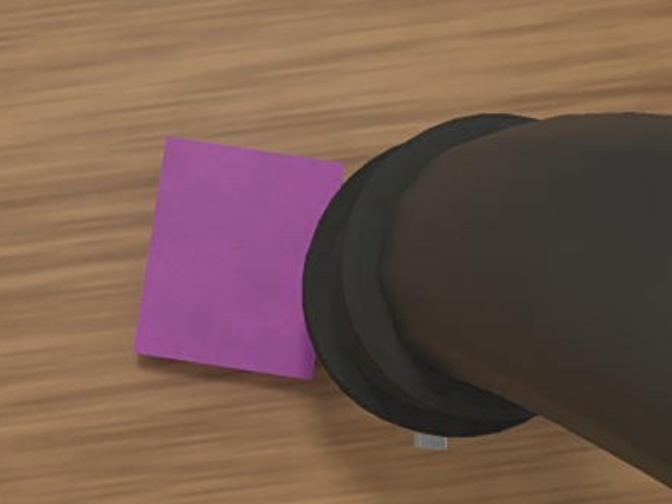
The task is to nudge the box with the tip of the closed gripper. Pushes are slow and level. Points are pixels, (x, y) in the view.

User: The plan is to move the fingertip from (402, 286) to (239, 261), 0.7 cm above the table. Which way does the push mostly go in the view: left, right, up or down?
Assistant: left

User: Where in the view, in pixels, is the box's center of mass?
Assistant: (239, 260)

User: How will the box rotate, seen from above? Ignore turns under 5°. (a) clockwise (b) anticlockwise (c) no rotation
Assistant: c
